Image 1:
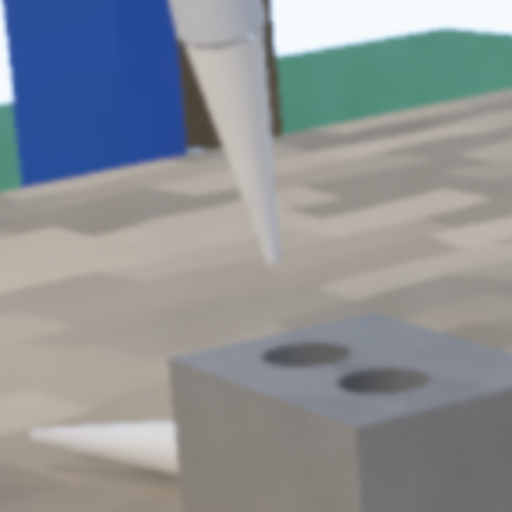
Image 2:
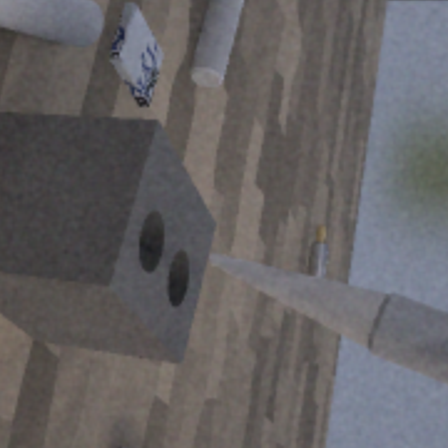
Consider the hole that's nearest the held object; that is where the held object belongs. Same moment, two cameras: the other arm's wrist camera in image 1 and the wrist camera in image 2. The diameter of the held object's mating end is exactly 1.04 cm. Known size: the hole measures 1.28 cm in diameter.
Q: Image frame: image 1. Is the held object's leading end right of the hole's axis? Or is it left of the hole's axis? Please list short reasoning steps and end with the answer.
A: Tip at (273, 260), hole at (306, 354)
Gap along the axis ≈ 13.8 mm
Pushed straight in, it lands at (281, 355)
Its miss has a component of 24.9 px left
Scale that way ≈ 7.1 px/mm
Offset = 24.9 / 7.1 = 3.5 mm
So: left

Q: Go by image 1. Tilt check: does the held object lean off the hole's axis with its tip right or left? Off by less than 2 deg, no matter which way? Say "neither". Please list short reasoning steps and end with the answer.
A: Tip at (273, 260)
30 mm back along its center line: (228, 56)
If it were straight, that would be at (257, 42)
The difference has a component of 29.4 px left
At about 7.54 px/mm, that's 29.4 / 7.54 = 3.9 mm
Its rear end leans asin(3.9 / 30) = 7° that way, so its tip points right
So: right

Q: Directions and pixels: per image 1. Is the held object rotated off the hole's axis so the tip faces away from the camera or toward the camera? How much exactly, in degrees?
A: away, 12 deg
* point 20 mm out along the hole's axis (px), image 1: (295, 215)
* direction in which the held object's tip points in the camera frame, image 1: [0.13, 0.83, 0.55]
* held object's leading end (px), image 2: (211, 257)
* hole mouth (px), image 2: (152, 241)
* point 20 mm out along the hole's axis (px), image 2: (247, 251)
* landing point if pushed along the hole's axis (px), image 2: (145, 250)
